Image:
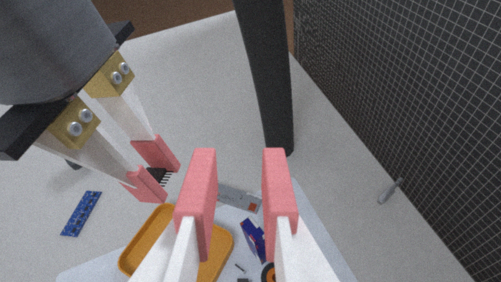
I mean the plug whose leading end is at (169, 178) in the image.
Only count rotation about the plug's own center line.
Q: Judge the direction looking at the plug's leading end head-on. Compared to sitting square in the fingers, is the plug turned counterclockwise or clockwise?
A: clockwise
